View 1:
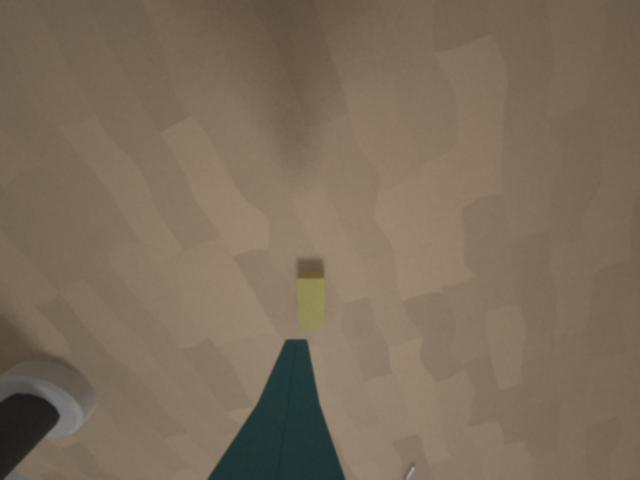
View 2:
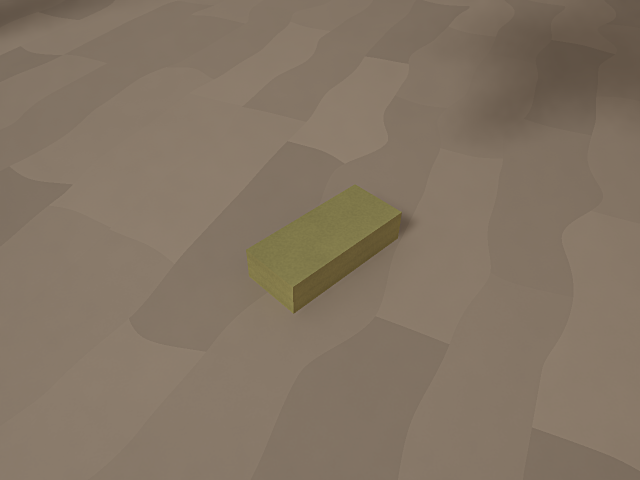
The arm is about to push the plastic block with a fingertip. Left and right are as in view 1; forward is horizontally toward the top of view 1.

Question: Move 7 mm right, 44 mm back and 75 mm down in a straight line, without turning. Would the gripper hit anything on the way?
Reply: Yes.
